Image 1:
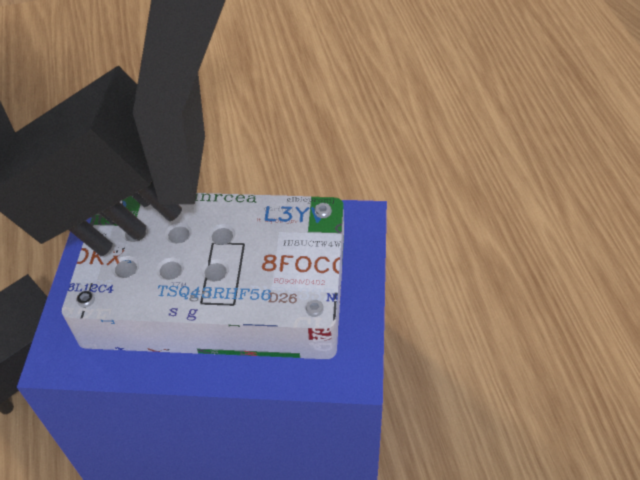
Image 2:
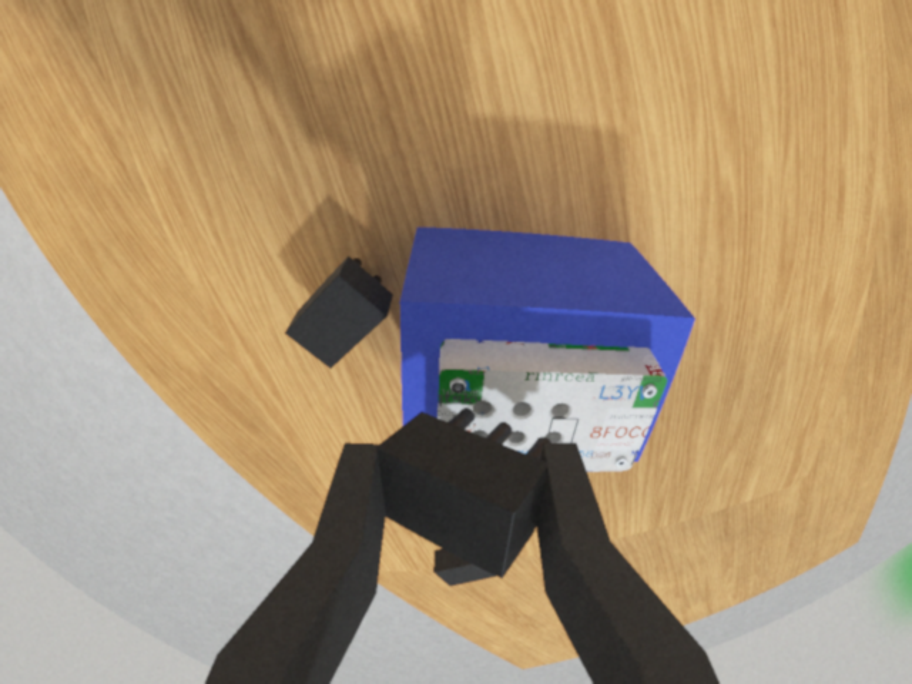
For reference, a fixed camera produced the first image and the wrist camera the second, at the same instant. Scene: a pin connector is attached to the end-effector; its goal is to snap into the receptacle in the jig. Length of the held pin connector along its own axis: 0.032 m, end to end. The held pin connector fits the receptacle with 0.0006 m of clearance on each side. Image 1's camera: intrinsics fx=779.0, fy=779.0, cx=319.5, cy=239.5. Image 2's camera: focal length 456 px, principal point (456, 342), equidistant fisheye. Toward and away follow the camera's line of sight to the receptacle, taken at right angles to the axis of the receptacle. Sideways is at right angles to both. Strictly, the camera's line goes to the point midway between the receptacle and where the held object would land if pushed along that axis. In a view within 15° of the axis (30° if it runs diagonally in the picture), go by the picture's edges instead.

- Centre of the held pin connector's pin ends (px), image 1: (144, 215)
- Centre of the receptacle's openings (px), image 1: (174, 250)
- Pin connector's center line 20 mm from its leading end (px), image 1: (87, 164)
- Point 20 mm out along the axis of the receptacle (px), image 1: (159, 201)
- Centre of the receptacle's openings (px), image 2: (519, 425)
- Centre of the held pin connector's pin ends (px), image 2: (503, 445)
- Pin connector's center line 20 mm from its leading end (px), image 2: (466, 486)
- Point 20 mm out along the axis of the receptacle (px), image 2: (526, 474)
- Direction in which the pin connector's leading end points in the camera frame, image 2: [0.54, -0.36, 0.76]
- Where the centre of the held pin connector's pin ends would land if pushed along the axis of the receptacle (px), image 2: (500, 418)
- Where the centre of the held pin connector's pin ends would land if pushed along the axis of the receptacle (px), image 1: (153, 242)

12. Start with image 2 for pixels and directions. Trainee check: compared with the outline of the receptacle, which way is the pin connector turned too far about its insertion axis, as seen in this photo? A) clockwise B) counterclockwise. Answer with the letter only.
B

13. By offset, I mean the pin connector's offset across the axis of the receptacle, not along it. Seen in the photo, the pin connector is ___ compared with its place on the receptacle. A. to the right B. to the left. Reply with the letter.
B

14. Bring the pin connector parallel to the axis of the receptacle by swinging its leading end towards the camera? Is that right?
Yes

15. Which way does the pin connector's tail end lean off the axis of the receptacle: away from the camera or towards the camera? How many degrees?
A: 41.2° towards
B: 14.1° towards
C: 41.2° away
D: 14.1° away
B

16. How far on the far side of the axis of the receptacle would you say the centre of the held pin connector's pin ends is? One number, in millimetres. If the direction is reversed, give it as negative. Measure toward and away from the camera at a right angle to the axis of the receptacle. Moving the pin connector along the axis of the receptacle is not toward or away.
-3.7

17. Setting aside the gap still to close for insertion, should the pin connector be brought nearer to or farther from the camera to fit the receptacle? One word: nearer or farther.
farther

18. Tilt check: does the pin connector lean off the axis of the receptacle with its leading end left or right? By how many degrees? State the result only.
30.8° right

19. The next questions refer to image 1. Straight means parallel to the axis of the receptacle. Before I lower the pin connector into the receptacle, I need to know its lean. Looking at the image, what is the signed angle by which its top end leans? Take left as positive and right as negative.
27.4°

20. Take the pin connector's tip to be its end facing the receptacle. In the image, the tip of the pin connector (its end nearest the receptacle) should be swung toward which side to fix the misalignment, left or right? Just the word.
left
